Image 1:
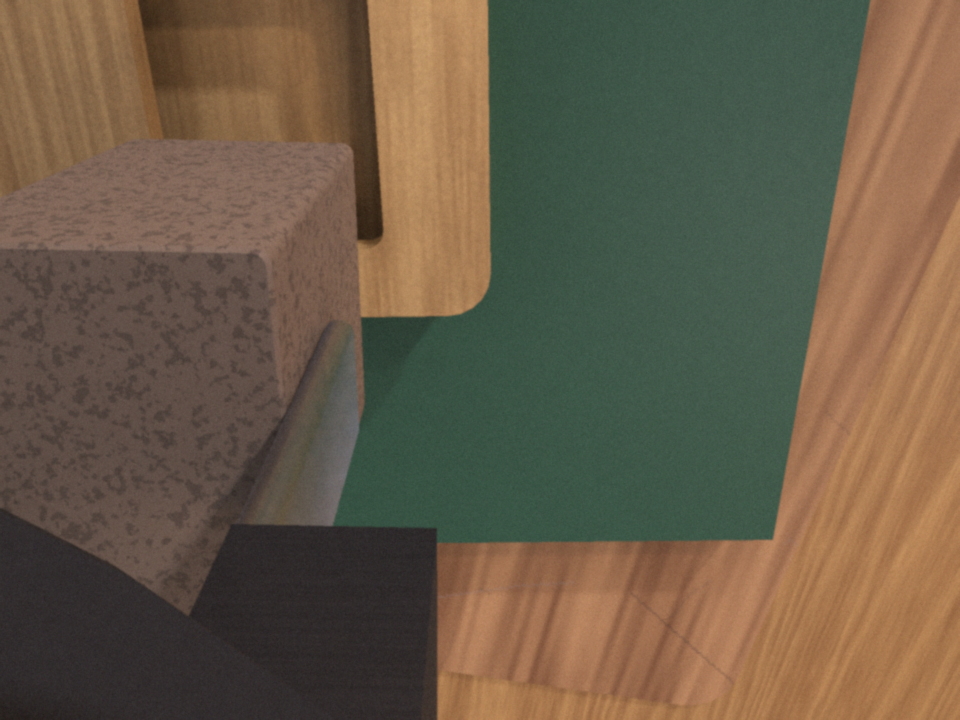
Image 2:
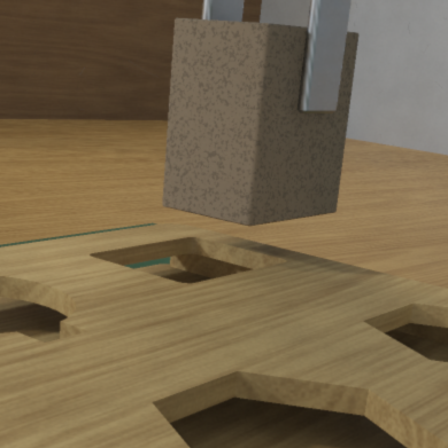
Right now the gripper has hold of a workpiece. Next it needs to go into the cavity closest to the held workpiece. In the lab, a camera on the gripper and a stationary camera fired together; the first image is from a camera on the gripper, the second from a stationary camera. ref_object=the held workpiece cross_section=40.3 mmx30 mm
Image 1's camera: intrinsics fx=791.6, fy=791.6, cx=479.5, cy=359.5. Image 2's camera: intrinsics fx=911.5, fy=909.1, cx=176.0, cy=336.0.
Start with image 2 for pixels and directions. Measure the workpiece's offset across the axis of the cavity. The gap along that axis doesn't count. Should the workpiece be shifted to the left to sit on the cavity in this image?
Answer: Yes

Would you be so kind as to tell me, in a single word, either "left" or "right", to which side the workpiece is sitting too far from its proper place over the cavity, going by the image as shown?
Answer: right

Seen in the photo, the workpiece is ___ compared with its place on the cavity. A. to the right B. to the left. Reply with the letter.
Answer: A

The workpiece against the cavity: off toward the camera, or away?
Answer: away

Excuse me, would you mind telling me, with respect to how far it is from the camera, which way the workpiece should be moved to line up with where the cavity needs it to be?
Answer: Nearer the camera
